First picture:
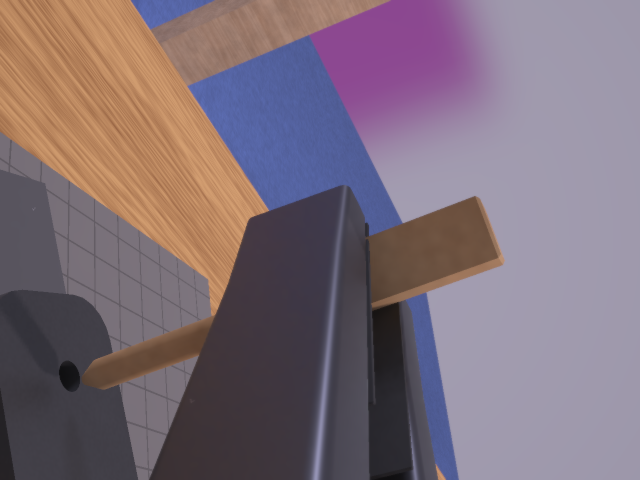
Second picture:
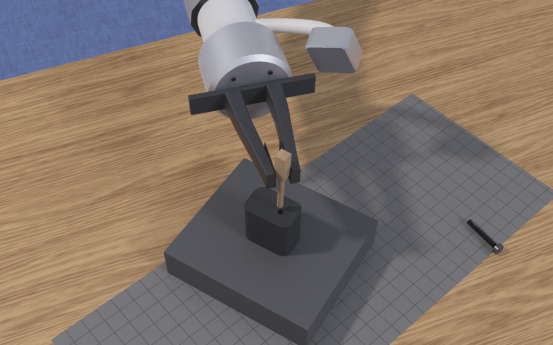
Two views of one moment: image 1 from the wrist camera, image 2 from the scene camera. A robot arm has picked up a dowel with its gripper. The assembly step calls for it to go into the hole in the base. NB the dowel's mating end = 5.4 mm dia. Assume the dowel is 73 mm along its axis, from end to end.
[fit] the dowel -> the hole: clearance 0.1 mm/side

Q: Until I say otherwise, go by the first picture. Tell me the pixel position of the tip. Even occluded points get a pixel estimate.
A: [84, 380]

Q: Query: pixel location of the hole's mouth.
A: [69, 376]

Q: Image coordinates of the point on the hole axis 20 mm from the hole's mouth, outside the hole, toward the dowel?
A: [167, 345]

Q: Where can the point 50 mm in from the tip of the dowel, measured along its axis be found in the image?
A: [349, 282]

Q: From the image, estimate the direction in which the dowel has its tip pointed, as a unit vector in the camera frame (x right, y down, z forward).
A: [-0.91, 0.35, 0.24]

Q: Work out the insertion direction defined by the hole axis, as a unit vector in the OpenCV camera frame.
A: [-0.91, 0.31, 0.26]

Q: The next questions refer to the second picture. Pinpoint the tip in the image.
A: [279, 207]

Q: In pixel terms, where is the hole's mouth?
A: [280, 211]

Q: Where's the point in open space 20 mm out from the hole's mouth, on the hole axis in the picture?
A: [280, 197]

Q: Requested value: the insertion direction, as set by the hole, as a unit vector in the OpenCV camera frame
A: [-0.01, 0.65, 0.76]

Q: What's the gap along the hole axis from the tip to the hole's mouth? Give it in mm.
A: 3.9 mm

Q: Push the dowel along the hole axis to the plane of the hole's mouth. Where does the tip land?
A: [279, 209]

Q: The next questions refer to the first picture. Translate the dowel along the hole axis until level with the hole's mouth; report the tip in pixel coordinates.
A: [66, 385]

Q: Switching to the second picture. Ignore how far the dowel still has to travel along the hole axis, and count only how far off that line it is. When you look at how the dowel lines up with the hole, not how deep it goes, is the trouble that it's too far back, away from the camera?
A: Yes

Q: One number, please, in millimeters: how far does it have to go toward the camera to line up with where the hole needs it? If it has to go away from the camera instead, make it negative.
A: +2.0 mm

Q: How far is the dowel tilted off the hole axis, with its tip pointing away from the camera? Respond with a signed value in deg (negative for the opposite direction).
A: 2

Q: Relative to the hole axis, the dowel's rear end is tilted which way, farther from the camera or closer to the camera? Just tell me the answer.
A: closer
